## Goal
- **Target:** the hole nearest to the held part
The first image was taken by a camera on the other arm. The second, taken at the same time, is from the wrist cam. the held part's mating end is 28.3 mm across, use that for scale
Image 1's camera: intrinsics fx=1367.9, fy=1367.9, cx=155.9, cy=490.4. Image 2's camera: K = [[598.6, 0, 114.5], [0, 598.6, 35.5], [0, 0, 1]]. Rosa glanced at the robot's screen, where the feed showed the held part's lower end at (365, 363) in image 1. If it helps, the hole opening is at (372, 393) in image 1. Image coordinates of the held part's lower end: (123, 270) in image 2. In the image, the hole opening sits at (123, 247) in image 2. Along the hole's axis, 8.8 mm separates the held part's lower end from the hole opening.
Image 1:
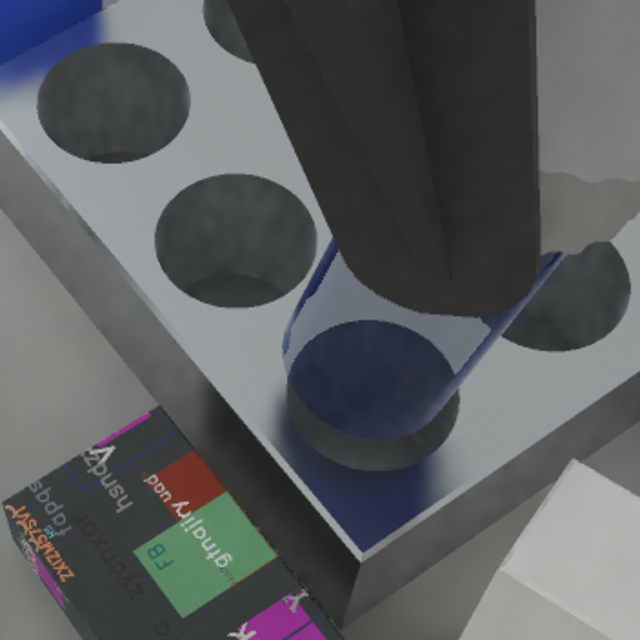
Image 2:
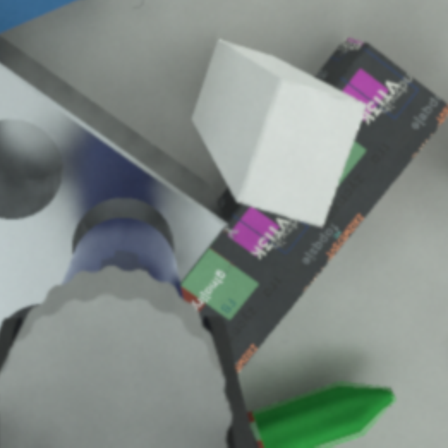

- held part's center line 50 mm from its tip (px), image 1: (488, 175)
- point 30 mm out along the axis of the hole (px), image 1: (397, 294)
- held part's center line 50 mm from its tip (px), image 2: (116, 351)
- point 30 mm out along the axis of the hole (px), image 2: (125, 306)
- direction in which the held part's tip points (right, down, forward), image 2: [0.04, 0.09, 0.99]
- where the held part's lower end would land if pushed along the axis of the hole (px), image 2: (123, 255)
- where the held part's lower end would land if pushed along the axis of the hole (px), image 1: (359, 389)
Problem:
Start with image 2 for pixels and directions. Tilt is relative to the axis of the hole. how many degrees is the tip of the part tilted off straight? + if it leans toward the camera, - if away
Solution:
-12°
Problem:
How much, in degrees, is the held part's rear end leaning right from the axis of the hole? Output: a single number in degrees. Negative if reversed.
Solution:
-2
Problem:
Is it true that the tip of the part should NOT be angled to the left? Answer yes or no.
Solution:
no
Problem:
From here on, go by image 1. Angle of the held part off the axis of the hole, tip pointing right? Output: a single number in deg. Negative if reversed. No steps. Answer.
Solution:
-12
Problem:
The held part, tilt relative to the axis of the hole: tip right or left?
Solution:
left
